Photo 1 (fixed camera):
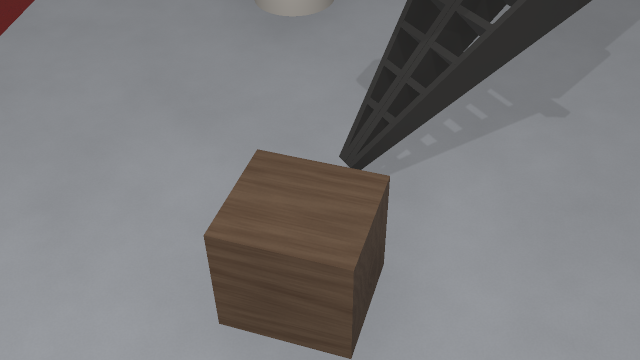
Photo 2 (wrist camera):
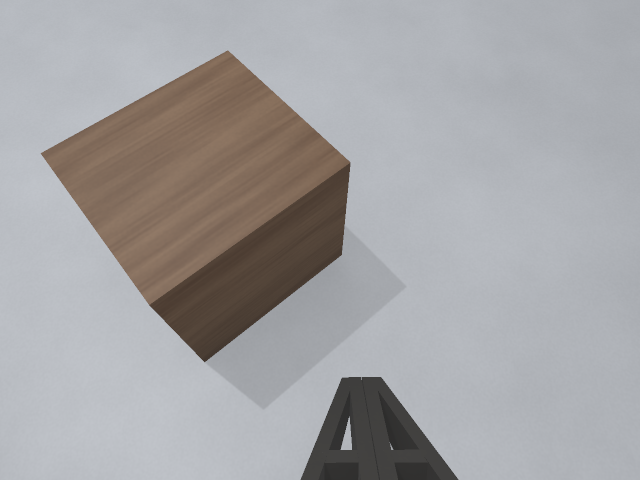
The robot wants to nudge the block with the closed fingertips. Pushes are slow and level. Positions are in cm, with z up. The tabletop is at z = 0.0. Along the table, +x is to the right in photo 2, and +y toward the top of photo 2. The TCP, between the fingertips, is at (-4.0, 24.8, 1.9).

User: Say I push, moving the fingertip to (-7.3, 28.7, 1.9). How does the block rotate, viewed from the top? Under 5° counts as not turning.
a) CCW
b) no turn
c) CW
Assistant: b

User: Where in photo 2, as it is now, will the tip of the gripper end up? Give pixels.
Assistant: (239, 244)
